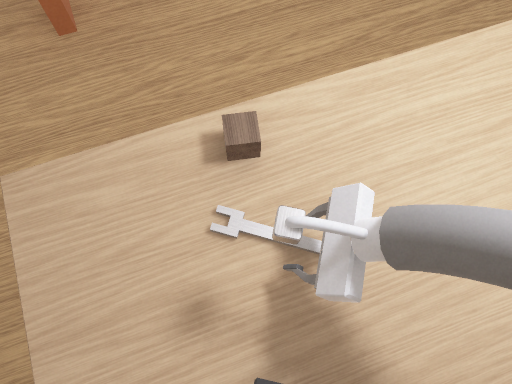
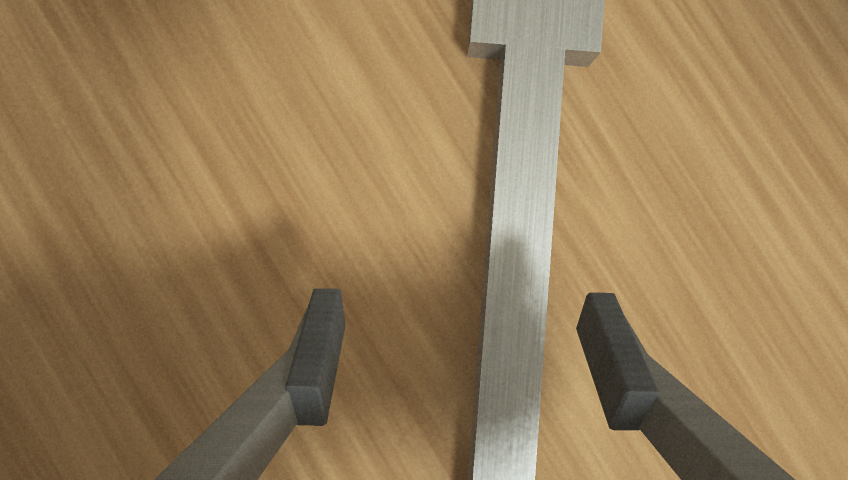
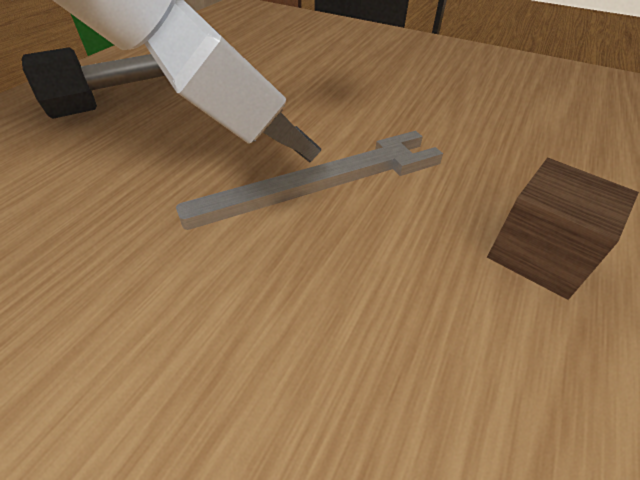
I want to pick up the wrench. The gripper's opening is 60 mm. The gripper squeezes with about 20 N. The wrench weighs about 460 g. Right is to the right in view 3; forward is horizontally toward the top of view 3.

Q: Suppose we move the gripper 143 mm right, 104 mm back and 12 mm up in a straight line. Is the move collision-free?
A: Yes.
